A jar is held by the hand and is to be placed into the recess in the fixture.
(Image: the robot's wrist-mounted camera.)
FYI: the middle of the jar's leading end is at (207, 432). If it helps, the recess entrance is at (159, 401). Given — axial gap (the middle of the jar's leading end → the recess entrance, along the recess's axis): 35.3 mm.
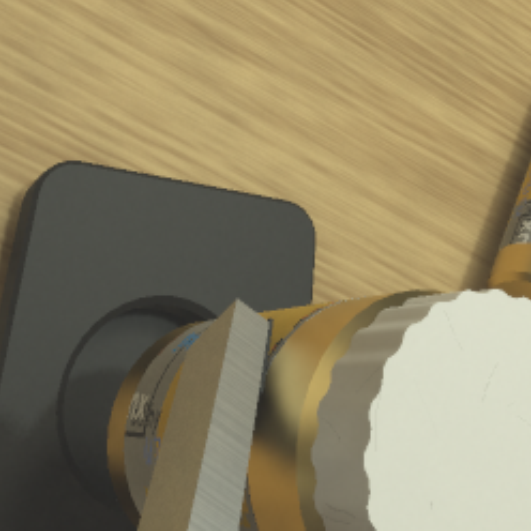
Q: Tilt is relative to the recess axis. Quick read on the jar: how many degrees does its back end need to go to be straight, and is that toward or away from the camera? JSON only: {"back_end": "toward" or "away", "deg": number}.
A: {"back_end": "toward", "deg": 2.3}
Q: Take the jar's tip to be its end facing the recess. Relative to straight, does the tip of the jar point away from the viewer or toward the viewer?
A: toward
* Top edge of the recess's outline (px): (168, 304)
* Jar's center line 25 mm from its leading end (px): (261, 437)
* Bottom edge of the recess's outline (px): (149, 507)
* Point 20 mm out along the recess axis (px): (188, 401)
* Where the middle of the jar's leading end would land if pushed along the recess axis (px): (153, 428)
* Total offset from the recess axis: 6.0 mm
